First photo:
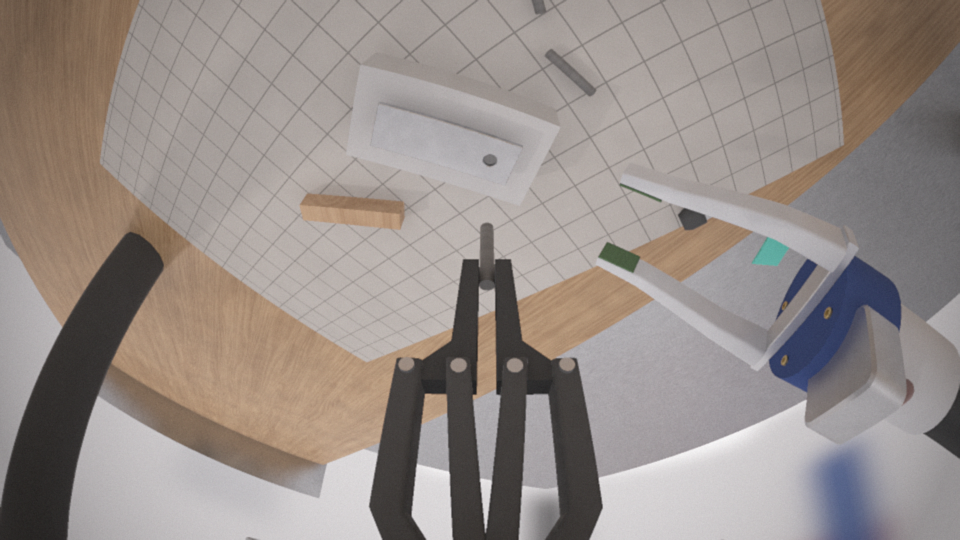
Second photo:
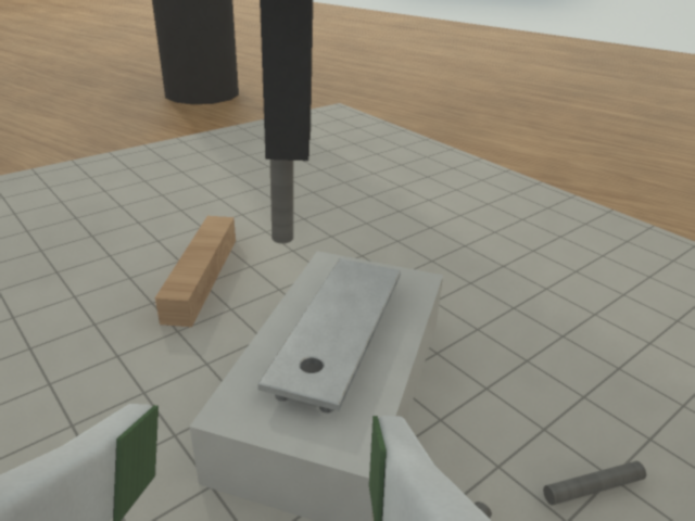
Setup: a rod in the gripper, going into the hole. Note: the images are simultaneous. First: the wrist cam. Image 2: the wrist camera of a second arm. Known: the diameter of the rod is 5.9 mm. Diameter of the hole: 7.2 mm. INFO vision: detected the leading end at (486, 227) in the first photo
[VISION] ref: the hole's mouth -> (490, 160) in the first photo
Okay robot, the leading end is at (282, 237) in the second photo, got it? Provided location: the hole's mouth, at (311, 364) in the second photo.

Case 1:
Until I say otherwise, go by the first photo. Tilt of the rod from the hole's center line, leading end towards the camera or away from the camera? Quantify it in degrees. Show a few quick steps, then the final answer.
Leading end at (486, 227)
30 mm back along its center line: (486, 277)
If it were straight, that would be at (482, 279)
The difference has a component of 1.4 px towards the camera
At about 1.77 px/mm, that's 1.4 / 1.77 = 0.8 mm
Its back end leans asin(0.8 / 30) = 2° that way, so its leading end points away from the camera
Answer: 2 deg away
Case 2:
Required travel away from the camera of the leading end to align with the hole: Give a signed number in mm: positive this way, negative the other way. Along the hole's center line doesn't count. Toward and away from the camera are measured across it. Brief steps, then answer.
The first photo: leading end at (486, 227), hole at (490, 160)
The second photo: leading end at (282, 237), hole at (311, 364)
Let g be the gap along the axis, d the offset away from the first photo's camera, and s the offset to the right in the first photo
s ≈ 1.2 mm
In the first photo it looks 29.1 mm out along the axis: 0.5 g + 0.87 d - 0.01 s = 29.1
In the second photo it looks 33.5 mm out along the axis: 0.75 g + 0.07 d - 0.66 s = 33.5
Solving: g = 45.0 mm, d = 7.6 mm
Answer: -7.6
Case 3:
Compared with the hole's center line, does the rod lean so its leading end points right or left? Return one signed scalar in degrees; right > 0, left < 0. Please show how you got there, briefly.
Leading end at (486, 227)
30 mm back along its center line: (486, 277)
If it were straight, that would be at (482, 279)
The difference has a component of 4.1 px right
At about 2.65 px/mm, that's 4.1 / 2.65 = 1.5 mm
Its back end leans asin(1.5 / 30) = 3° that way, so its leading end points left
Answer: -3
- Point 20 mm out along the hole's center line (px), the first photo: (488, 181)
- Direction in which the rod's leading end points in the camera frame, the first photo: [0.01, -0.71, 0.70]
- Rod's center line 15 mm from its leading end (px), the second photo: (282, 187)
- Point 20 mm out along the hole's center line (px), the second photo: (311, 312)
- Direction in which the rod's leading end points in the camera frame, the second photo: [-0.05, 0.82, 0.57]
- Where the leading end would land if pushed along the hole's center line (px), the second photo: (287, 366)
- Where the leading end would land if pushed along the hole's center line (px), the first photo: (491, 173)
